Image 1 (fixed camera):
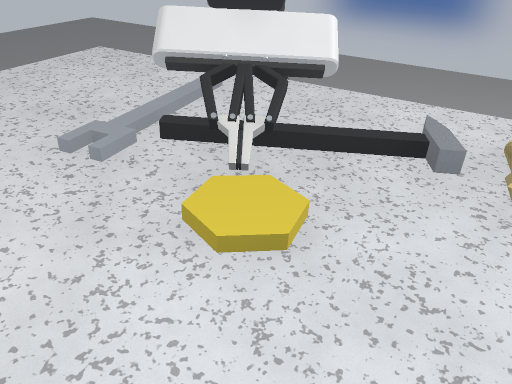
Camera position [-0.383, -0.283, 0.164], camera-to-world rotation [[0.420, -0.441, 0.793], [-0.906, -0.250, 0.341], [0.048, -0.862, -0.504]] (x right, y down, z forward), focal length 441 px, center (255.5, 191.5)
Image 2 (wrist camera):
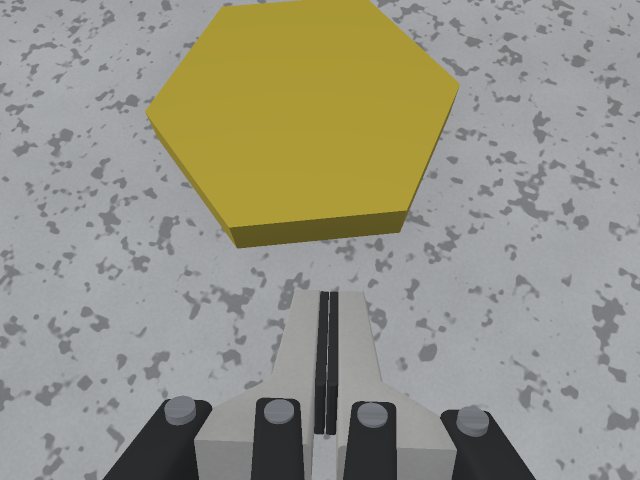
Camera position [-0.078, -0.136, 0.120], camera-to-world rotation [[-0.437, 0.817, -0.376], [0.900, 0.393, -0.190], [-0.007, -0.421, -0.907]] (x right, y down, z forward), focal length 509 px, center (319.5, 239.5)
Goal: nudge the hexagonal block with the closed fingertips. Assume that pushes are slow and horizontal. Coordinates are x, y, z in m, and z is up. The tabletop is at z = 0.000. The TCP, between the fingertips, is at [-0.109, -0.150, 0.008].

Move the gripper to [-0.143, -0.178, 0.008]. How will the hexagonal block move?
It slides, and turns clockwise by about 10° (seen from above).

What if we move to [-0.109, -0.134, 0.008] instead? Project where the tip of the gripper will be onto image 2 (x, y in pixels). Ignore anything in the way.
[392, 343]
